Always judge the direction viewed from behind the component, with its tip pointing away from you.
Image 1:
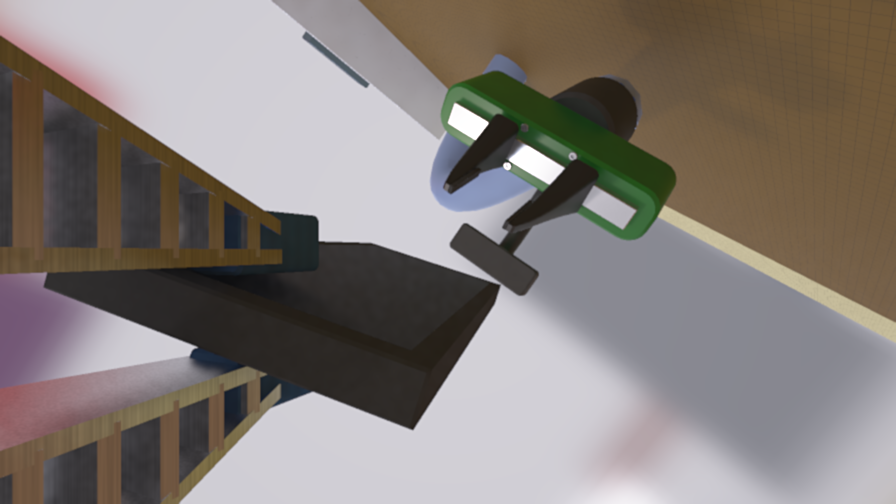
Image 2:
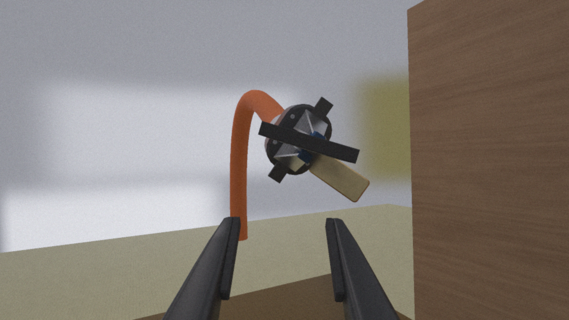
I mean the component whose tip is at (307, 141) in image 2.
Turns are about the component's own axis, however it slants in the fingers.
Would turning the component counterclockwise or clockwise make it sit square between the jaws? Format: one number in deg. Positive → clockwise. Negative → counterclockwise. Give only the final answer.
-17
